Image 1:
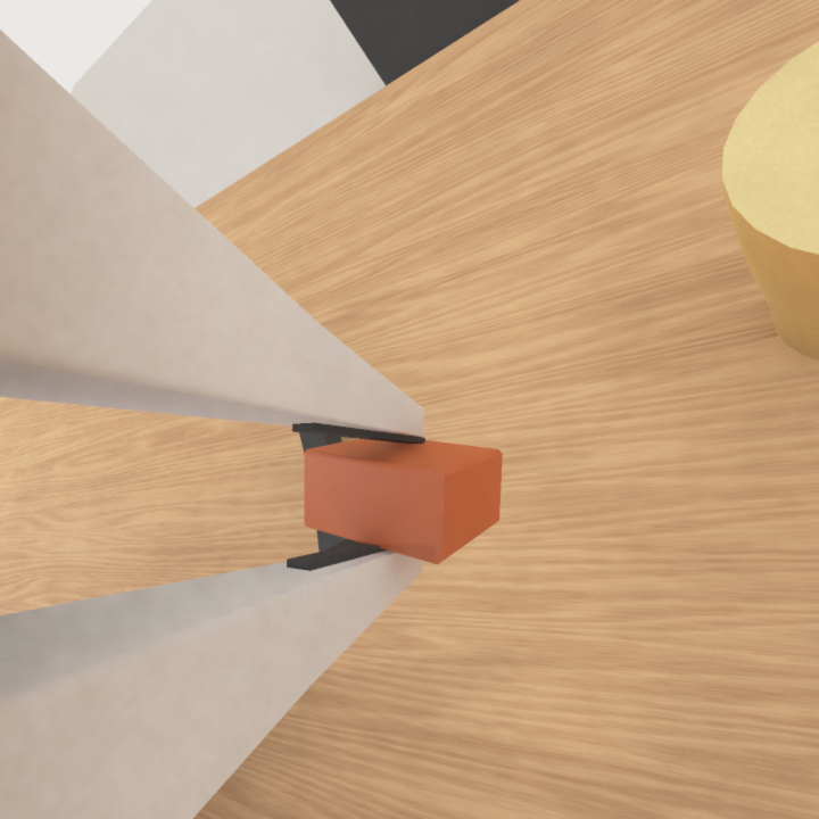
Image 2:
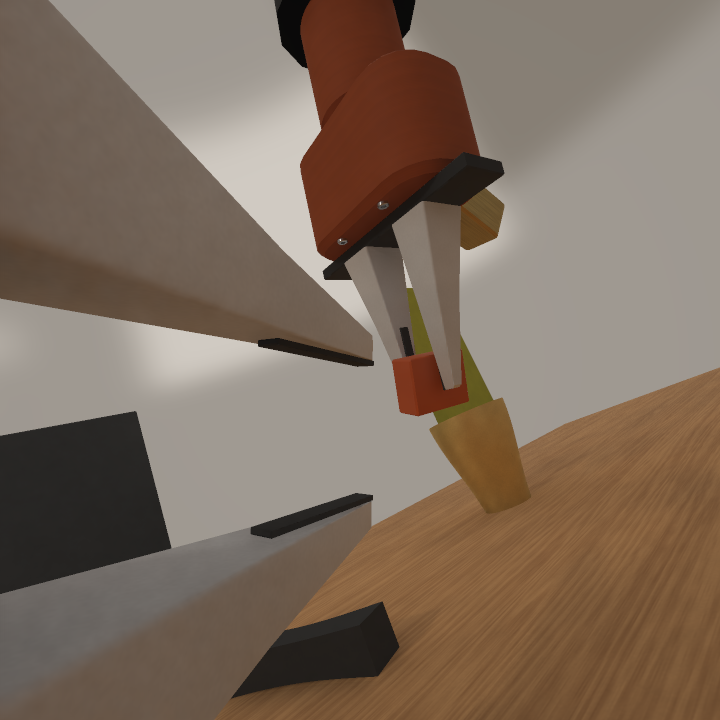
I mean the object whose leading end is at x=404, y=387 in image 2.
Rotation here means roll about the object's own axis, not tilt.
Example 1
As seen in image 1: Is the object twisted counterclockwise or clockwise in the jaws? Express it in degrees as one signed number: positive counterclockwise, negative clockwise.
10.8
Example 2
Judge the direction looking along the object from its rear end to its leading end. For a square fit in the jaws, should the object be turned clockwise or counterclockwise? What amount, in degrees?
clockwise, 10.8°
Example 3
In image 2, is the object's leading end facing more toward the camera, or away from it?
toward
